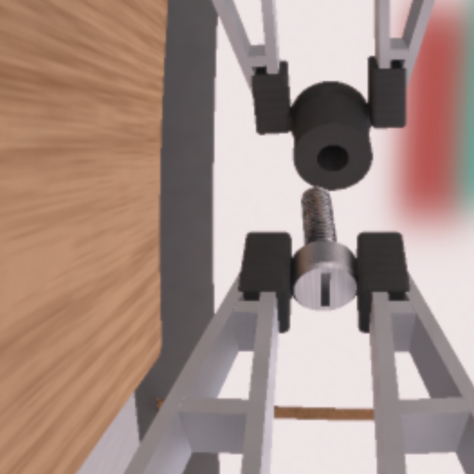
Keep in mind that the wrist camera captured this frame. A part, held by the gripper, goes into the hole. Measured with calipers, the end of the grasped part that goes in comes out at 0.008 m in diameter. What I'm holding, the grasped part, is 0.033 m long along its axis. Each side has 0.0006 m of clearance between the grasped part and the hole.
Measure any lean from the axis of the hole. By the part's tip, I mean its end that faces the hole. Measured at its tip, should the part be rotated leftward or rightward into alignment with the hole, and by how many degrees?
Rightward, 3°
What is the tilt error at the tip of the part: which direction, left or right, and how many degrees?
Left, 3°
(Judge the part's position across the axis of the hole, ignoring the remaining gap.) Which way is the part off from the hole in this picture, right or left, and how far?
Left, 5.2 mm
